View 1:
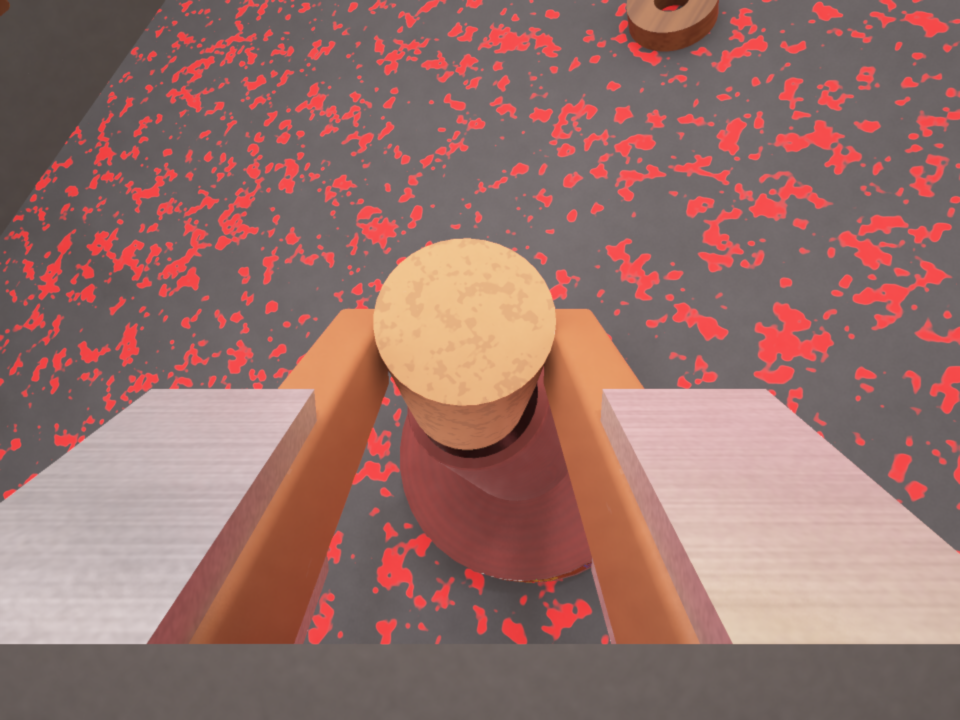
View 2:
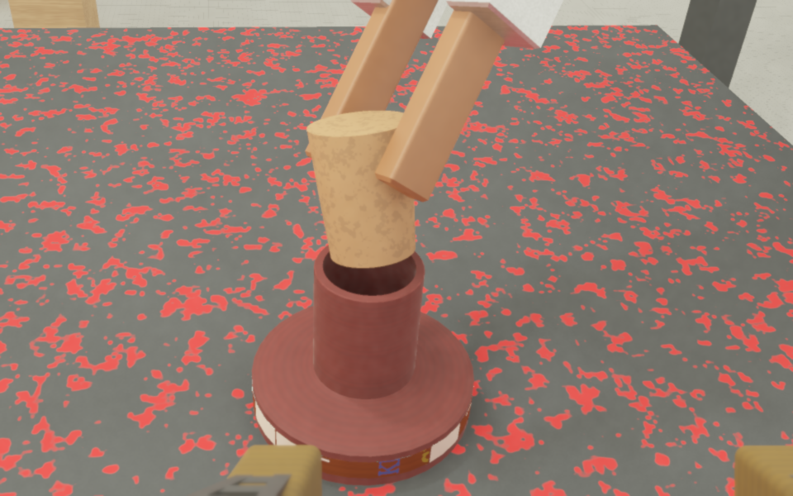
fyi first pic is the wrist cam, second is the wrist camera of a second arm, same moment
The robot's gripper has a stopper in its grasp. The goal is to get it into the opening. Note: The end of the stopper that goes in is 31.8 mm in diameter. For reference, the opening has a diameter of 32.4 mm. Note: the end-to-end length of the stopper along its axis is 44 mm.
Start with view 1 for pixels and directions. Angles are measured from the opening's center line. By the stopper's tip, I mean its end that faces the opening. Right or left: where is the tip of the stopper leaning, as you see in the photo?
left
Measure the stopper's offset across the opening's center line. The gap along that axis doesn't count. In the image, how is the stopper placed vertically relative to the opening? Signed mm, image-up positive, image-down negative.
-1 mm
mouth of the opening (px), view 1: [476, 395]
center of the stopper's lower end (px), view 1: [467, 391]
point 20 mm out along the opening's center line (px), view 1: [450, 369]
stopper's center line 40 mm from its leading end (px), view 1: [465, 327]
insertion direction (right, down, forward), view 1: [0.29, 0.37, 0.88]
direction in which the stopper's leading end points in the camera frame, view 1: [0.00, 0.36, 0.93]
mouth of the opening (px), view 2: [369, 266]
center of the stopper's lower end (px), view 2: [373, 250]
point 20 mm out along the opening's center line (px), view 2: [372, 217]
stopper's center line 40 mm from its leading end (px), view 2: [360, 136]
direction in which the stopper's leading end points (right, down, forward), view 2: [0.09, 0.93, 0.37]
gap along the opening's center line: 6 mm
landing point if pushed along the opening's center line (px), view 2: [372, 265]
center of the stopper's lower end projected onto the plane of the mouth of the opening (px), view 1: [475, 399]
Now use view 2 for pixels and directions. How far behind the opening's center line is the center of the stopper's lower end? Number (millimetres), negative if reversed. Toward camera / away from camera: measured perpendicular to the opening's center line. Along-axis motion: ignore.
0
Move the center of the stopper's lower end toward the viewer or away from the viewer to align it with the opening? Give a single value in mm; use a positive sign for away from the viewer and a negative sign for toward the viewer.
0
